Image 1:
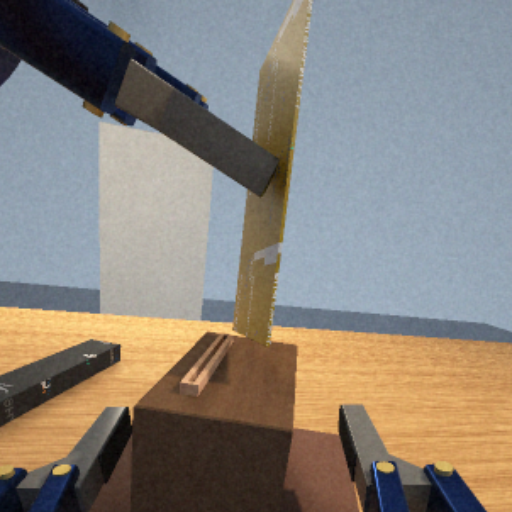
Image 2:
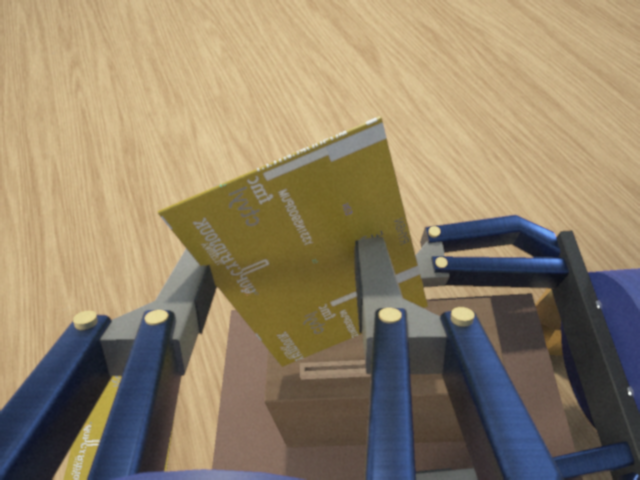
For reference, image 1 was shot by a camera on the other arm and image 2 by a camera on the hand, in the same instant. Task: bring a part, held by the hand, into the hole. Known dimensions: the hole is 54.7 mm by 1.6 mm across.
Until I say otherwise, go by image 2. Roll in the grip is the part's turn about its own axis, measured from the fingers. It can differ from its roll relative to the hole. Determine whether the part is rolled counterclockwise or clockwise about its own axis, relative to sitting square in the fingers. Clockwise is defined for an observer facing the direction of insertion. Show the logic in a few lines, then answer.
Across its lower end, its midline runs from (285, 364) to (424, 307)
Square in the fingers, that would run from (283, 345) to (429, 326)
So it's rolled about 17° counterclockwise
Answer: Counterclockwise
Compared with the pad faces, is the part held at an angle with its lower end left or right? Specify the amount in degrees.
Right, 14 degrees
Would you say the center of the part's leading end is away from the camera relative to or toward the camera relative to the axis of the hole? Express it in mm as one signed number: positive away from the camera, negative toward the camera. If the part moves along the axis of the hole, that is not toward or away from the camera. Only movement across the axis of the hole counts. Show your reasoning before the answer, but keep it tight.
Image 2: lower end at (354, 336), hole at (384, 365)
Image 1: lower end at (247, 337), hole at (212, 353)
Let g be the gap along the axis, d the offset away from image 2's camera, and s the offset to the right in image 2
s ≈ -9.2 mm
In image 2 it looks 10.0 mm out along the axis: 0.42 g + 0.9 d + 0.05 s = 10.0
In image 1 it looks 6.4 mm out along the axis: 0.96 g - 0.03 d - 0.27 s = 6.4
Solving: g = 4.4 mm, d = 9.6 mm
Answer: 9.6
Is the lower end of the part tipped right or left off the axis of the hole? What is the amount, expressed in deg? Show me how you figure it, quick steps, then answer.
Lower end at (354, 336)
50 mm back along its center line: (313, 254)
If it were straight, that would be at (342, 248)
The difference has a component of 29.1 px left
At about 3.68 px/mm, that's 29.1 / 3.68 = 7.9 mm
Its rear end leans asin(7.9 / 50) = 9° that way, so its lower end points right
Answer: Right, 9 degrees
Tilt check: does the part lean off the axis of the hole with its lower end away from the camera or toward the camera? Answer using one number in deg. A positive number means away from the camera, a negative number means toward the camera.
1
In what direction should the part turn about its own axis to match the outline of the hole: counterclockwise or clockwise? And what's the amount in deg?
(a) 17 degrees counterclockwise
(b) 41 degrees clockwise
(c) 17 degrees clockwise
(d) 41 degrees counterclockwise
c
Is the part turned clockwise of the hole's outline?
No.
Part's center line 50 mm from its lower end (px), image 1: (267, 166)
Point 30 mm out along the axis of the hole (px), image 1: (221, 249)
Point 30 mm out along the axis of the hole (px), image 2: (382, 320)
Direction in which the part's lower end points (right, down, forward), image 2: [0.26, 0.58, 0.77]
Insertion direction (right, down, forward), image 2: [0.11, 0.61, 0.78]
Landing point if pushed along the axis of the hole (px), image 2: (355, 342)
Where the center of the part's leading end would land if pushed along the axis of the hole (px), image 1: (246, 350)
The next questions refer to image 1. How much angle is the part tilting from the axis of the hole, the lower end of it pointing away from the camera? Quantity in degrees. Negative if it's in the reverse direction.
-9
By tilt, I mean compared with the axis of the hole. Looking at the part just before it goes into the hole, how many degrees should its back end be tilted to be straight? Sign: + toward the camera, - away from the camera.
+9°
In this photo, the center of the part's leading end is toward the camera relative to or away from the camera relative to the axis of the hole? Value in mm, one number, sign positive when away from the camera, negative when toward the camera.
8.3
